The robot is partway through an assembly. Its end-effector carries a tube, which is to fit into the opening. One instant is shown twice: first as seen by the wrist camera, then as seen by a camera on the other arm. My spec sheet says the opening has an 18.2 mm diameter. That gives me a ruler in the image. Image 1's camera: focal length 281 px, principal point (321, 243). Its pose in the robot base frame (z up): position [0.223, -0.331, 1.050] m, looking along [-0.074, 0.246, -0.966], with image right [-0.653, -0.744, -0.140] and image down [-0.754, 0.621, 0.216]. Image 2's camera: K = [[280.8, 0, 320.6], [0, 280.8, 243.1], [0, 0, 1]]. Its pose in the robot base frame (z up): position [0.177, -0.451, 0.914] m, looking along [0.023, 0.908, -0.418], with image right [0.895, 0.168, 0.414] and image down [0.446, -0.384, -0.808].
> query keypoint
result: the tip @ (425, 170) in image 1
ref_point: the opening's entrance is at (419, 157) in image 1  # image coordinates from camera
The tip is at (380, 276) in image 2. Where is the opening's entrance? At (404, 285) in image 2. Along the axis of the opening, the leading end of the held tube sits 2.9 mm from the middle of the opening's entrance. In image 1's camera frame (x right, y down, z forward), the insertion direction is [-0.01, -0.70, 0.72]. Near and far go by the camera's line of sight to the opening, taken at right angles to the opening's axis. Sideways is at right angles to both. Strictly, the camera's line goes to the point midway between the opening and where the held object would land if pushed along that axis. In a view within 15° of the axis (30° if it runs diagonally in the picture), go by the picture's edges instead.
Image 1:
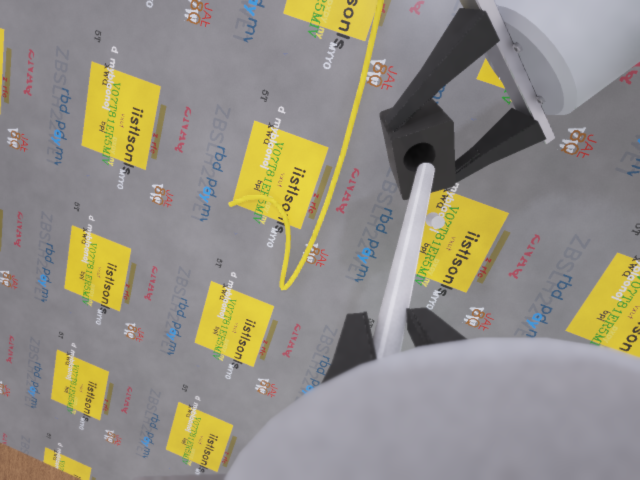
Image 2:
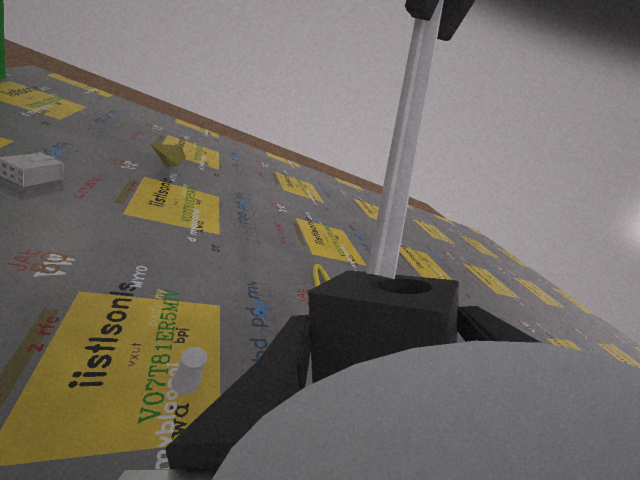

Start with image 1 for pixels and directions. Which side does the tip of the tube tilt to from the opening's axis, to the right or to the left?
right

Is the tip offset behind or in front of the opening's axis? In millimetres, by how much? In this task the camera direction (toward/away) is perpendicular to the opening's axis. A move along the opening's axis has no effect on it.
7.9 mm behind

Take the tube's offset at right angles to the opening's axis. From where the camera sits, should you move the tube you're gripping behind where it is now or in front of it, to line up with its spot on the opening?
In front
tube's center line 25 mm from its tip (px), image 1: (420, 194)
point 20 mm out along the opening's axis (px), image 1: (429, 175)
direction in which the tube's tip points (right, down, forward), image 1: [0.35, -0.69, 0.63]
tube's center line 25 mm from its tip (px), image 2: (392, 208)
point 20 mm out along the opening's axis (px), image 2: (404, 227)
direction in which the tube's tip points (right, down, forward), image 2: [-0.21, 0.97, -0.14]
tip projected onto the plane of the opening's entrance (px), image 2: (380, 284)
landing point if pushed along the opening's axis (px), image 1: (424, 167)

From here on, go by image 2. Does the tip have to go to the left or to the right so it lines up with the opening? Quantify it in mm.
7.9 mm right

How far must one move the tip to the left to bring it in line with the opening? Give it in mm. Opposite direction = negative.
-7.9
